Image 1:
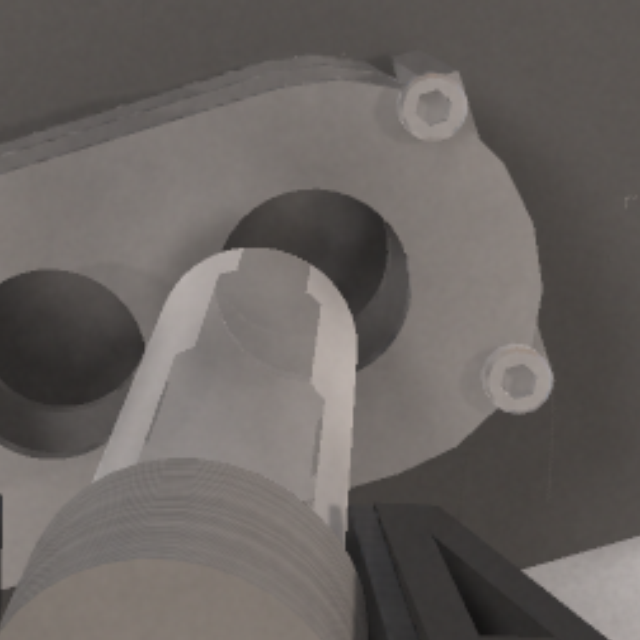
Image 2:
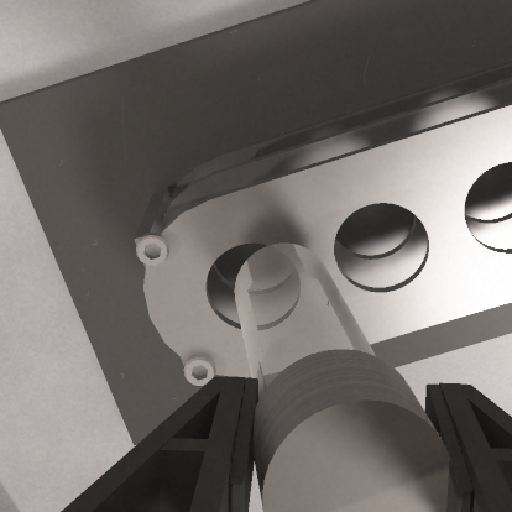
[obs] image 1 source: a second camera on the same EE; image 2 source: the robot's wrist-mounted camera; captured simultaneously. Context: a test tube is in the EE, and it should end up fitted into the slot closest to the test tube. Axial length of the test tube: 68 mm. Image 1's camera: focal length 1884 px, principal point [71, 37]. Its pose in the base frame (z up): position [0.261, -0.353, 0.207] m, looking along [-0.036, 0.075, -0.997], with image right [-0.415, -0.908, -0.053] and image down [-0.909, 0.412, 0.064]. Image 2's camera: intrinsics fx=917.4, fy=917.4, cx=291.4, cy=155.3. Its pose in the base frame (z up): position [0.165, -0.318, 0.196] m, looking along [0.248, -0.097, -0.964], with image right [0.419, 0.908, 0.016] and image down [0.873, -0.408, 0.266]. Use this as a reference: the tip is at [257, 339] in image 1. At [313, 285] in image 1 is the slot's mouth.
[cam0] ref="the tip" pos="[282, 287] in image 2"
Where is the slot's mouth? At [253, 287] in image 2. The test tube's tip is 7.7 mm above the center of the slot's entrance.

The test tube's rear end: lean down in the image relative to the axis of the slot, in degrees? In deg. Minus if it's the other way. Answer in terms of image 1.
5
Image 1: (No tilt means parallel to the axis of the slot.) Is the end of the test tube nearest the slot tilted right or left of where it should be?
right
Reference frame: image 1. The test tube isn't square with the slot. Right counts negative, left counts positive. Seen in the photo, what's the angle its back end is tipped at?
7°
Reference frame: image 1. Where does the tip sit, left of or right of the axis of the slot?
Left
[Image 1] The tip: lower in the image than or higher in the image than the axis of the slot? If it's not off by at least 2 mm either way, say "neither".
Lower
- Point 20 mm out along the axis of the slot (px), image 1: [332, 334]
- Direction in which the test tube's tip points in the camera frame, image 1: [0.17, -0.15, 0.97]
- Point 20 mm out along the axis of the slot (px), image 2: [250, 336]
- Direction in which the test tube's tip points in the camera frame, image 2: [-0.13, -0.17, 0.98]
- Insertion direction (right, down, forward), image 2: [-0.02, -0.27, 0.96]
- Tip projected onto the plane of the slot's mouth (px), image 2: [281, 271]
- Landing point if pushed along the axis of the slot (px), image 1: [253, 320]
